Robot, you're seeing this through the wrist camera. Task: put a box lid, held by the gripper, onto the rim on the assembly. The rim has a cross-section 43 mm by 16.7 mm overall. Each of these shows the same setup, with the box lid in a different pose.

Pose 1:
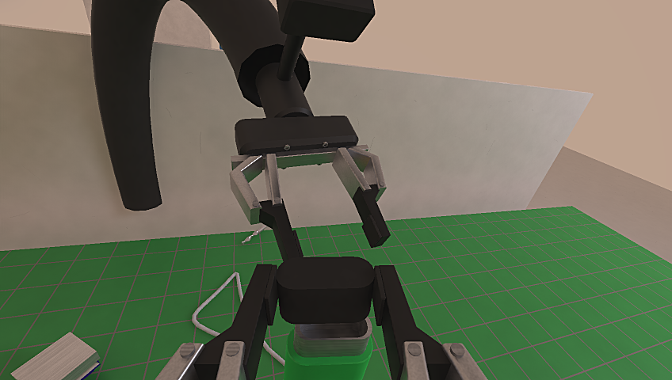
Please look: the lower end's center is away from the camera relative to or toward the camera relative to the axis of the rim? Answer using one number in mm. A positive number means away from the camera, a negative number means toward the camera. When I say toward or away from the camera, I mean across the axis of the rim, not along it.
-1
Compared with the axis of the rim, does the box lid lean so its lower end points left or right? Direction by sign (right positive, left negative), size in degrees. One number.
6
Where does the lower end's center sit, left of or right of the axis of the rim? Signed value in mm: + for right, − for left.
-7
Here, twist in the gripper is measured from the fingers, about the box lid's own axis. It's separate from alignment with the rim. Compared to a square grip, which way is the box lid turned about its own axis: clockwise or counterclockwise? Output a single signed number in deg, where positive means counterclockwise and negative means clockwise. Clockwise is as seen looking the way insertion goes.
2

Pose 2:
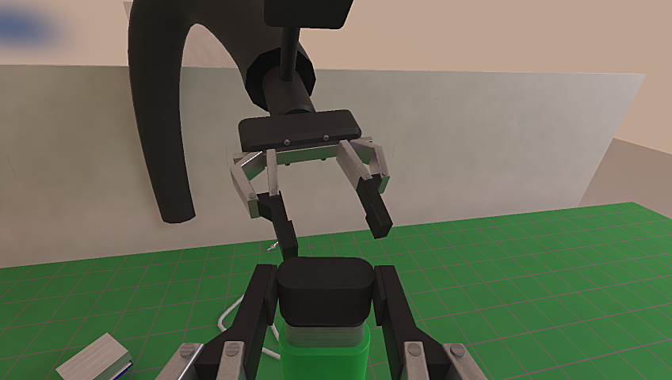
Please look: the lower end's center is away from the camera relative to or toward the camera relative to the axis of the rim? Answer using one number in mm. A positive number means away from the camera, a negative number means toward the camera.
1
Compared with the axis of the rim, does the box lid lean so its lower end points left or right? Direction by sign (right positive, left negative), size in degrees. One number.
0
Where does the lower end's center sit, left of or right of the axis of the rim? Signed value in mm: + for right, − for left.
0
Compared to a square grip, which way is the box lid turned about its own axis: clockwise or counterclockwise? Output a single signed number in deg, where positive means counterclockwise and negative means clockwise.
0

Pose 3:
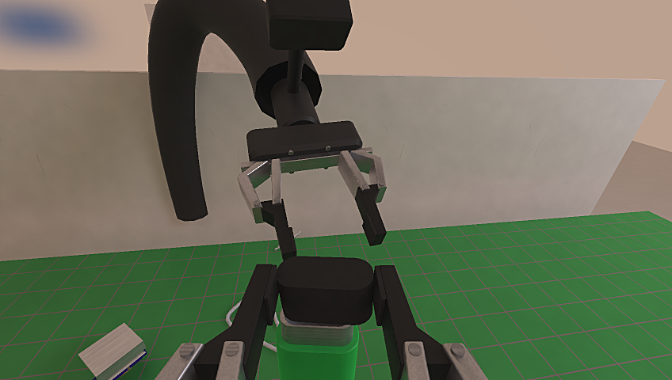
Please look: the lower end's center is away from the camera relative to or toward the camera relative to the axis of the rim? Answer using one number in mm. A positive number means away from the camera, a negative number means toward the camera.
-9
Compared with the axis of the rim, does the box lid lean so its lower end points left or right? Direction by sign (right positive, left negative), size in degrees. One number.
5
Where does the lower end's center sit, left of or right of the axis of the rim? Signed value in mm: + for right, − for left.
5
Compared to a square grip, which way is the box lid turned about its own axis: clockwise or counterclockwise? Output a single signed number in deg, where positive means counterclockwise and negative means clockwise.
-7

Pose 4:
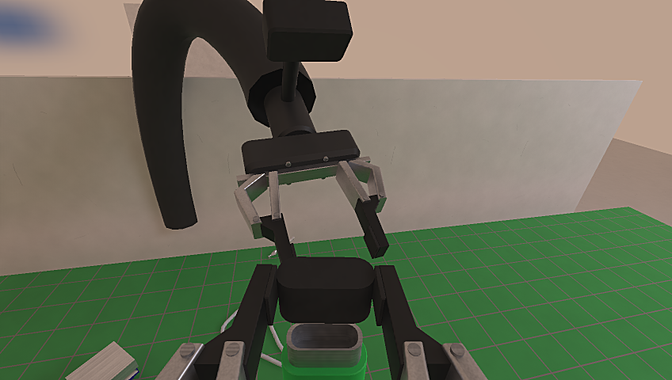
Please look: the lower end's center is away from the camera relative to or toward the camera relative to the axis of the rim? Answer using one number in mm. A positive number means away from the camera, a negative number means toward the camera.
0
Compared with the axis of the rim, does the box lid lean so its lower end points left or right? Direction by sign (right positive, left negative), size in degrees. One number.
0
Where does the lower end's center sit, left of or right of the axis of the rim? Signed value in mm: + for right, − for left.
0
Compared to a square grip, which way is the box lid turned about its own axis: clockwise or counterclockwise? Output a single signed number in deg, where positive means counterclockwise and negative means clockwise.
0

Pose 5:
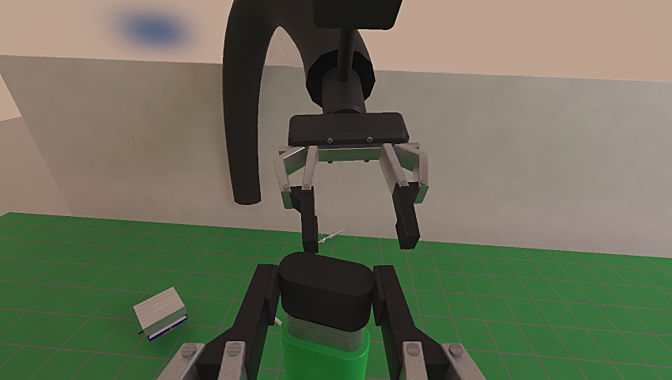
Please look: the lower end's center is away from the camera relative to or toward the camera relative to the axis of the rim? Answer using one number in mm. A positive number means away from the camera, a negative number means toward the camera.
0
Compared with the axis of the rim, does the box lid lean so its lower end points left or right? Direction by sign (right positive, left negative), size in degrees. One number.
0
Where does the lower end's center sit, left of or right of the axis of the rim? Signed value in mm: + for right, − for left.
0
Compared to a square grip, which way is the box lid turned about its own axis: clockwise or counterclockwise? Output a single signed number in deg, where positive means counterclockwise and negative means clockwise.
-16

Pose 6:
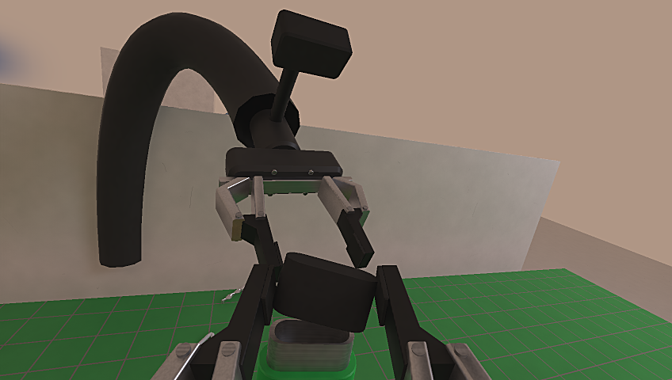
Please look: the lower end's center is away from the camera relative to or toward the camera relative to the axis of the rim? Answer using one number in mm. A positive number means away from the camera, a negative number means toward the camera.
-2
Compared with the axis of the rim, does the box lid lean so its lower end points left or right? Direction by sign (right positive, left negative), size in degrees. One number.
-7
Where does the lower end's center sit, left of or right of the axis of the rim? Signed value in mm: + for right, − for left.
2
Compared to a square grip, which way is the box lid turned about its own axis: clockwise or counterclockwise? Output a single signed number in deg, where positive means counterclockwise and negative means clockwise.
4
